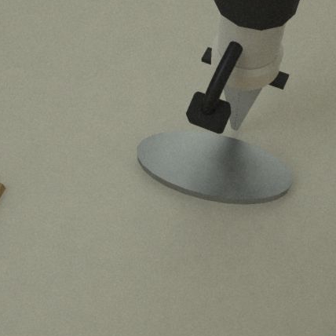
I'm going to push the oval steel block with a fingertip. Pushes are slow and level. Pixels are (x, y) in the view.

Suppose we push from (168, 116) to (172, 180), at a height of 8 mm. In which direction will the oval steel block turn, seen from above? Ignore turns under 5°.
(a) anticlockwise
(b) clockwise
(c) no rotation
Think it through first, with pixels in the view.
In the view, it goes mostly down.
The center of mass is at (213, 166).
The push's line passes left of the center of mass.
Pushing down, left of the center of mass, turns it counterclockwise.
Answer: a
